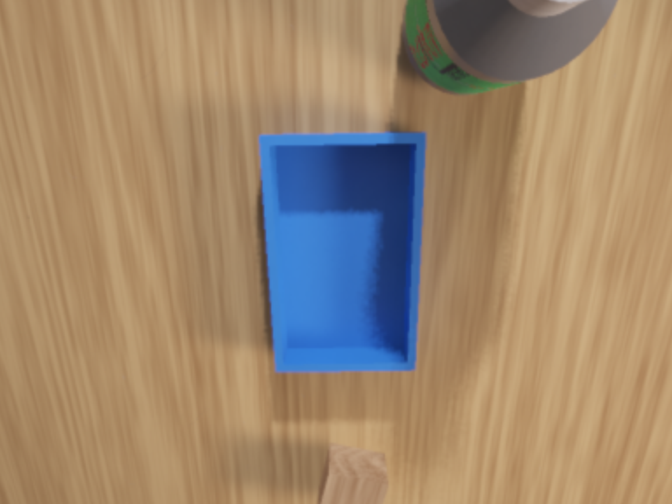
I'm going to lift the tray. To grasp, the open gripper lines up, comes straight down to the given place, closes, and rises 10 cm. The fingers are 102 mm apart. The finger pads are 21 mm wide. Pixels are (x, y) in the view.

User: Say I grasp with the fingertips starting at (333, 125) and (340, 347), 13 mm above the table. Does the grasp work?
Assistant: No.
